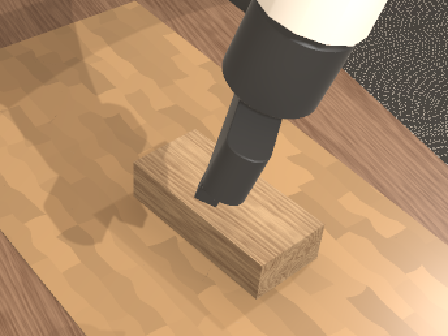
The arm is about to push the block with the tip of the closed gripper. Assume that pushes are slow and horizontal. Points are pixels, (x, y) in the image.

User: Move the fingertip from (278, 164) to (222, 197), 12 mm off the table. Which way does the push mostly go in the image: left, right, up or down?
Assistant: left

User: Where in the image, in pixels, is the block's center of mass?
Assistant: (223, 209)

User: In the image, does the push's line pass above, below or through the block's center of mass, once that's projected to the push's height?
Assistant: Above it

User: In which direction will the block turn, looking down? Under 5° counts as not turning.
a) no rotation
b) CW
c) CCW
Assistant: c
